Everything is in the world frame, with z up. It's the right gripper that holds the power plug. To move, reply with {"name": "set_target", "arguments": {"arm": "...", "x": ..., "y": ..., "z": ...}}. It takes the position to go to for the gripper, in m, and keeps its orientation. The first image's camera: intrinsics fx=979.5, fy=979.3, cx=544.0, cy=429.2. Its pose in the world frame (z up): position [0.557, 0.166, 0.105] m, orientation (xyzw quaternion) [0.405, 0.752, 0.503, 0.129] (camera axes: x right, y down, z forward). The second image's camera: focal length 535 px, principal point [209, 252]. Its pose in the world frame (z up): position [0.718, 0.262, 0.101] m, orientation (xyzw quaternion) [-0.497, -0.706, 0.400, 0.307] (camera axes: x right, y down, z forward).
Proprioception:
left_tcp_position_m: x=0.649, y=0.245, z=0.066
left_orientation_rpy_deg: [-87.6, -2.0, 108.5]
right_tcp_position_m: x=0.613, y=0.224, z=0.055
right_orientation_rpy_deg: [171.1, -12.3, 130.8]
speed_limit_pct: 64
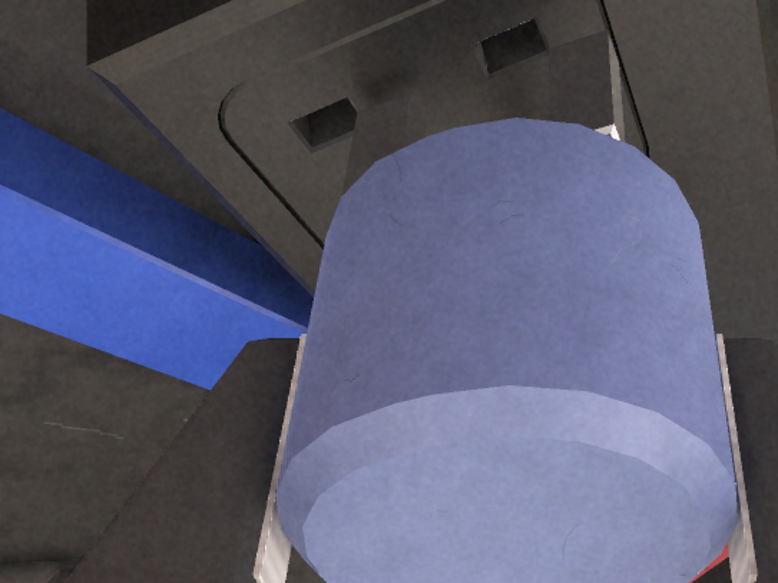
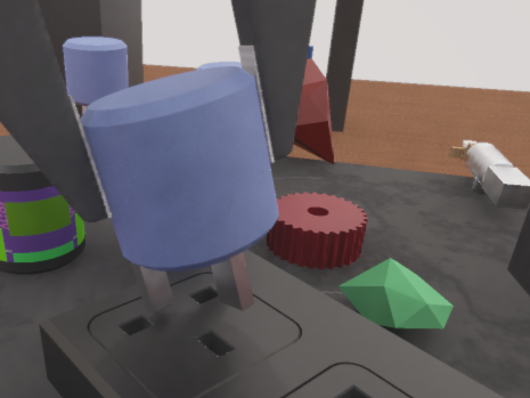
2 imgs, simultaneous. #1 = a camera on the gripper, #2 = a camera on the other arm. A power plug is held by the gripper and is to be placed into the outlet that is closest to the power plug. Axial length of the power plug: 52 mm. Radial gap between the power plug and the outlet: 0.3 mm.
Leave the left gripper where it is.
{"name": "set_target", "arguments": {"arm": "left", "x": 0.649, "y": 0.245, "z": 0.066}}

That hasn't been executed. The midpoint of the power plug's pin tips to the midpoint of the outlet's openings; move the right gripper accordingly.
{"name": "set_target", "arguments": {"arm": "right", "x": 0.620, "y": 0.221, "z": 0.049}}
